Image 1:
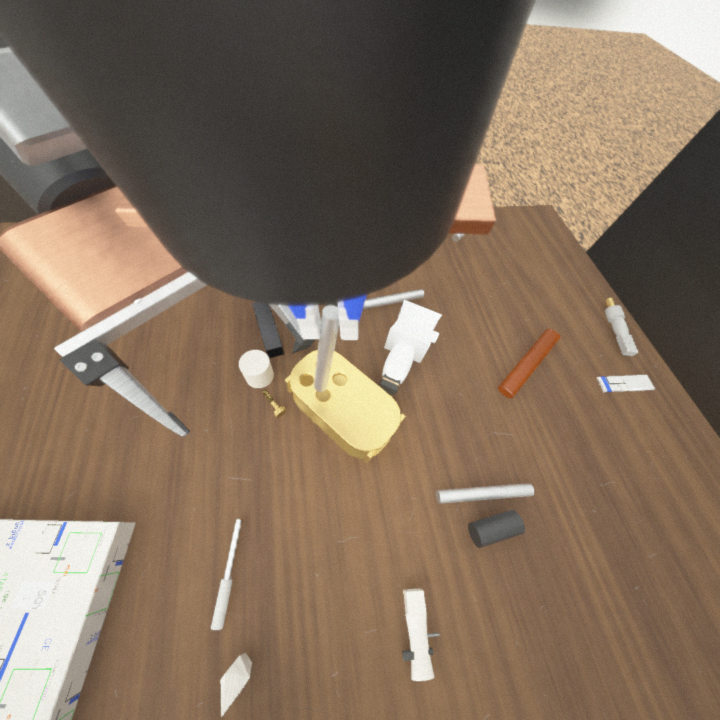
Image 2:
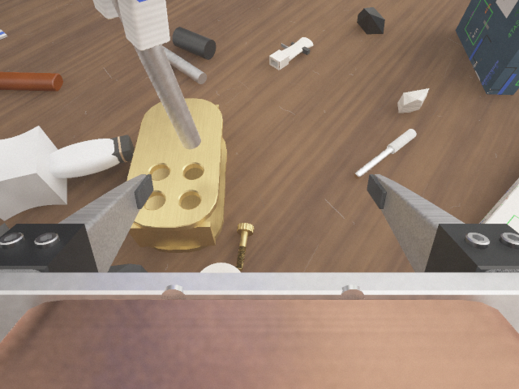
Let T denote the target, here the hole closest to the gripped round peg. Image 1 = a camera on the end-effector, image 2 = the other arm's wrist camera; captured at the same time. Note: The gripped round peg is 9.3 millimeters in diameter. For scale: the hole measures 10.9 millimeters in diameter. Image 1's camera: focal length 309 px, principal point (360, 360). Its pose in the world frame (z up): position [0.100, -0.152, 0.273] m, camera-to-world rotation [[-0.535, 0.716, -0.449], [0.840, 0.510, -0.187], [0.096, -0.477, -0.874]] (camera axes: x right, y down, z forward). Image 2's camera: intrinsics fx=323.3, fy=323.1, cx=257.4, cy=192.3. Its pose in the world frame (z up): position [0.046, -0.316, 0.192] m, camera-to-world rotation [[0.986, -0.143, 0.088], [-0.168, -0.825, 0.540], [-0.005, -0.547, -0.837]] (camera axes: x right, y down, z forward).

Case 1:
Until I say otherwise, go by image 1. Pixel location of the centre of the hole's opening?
(323, 394)

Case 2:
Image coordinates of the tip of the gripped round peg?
(320, 385)

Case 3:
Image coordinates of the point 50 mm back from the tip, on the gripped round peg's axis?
(327, 342)

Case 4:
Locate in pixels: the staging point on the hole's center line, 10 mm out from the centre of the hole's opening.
(323, 389)

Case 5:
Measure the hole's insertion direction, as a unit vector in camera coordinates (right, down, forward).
[-0.10, 0.48, 0.87]

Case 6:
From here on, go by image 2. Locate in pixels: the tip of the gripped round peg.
(191, 141)

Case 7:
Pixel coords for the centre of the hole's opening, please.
(193, 170)

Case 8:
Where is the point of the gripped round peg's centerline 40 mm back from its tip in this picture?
(159, 71)

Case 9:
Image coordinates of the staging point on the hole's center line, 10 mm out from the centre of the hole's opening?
(189, 159)

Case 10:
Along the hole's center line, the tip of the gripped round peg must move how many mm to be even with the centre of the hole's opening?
22.4 mm

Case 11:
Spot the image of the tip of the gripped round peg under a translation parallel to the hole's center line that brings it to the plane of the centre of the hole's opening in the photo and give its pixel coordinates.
(199, 170)

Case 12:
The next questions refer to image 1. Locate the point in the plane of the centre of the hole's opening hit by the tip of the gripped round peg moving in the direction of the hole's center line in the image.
(320, 397)

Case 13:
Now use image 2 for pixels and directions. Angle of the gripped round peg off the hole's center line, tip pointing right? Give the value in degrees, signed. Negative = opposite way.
7

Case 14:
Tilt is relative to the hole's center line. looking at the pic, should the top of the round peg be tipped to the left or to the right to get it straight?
right

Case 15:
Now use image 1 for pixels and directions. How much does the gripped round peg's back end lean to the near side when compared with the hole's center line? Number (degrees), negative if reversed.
-5

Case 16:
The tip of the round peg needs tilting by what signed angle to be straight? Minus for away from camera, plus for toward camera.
-5°

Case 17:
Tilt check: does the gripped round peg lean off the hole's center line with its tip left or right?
Left
